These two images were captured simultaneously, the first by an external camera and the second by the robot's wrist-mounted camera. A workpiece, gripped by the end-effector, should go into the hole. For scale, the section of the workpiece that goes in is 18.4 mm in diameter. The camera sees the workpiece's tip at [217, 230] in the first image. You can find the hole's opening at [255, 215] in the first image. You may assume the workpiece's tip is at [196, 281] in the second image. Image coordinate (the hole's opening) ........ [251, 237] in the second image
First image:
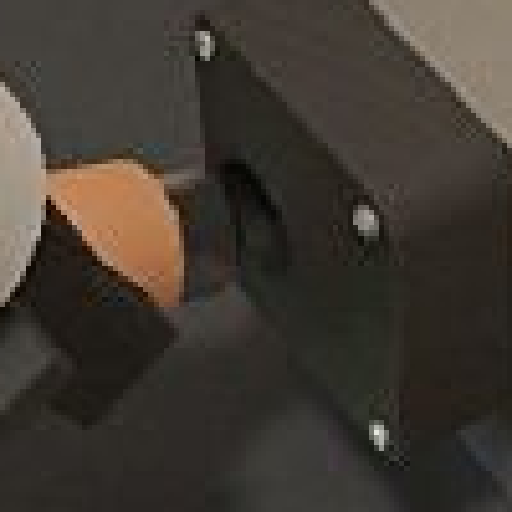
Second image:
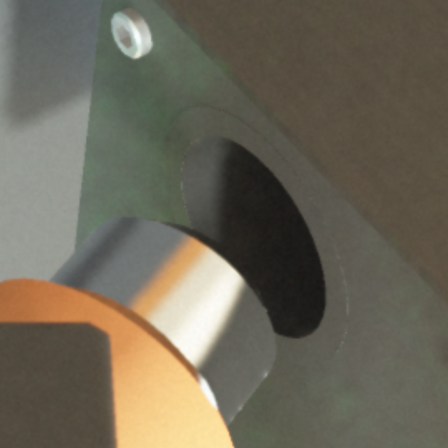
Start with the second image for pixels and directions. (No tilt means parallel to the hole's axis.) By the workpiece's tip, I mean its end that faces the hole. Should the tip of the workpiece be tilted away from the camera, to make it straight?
No
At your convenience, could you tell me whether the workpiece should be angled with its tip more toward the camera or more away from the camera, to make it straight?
Toward
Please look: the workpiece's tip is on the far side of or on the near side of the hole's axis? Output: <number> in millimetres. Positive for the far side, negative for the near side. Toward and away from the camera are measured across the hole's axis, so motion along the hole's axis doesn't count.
-0.4
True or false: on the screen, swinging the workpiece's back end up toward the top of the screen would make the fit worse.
False
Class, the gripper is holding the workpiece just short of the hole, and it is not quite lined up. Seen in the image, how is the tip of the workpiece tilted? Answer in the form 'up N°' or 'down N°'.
up 18°
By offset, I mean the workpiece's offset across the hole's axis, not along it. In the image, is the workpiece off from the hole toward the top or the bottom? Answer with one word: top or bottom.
bottom
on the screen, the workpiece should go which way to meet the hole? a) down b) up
b
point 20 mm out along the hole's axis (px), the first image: [137, 274]
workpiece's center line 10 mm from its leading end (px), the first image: [158, 241]
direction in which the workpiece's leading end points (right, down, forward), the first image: [0.80, -0.17, 0.57]
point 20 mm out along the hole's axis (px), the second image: [55, 346]
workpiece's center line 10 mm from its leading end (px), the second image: [128, 363]
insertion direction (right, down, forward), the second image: [0.84, -0.45, 0.30]
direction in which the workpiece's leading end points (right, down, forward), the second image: [0.61, -0.66, 0.45]
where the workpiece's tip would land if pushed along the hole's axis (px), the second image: [258, 247]
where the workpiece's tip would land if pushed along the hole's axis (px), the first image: [255, 210]
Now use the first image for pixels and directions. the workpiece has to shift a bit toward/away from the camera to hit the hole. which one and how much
away, 0.9 mm
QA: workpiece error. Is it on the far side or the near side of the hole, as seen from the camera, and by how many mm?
Near side, 0.9 mm
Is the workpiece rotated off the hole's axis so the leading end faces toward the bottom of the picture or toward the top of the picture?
down
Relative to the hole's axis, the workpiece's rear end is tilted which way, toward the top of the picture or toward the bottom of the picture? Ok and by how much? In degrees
13 deg up
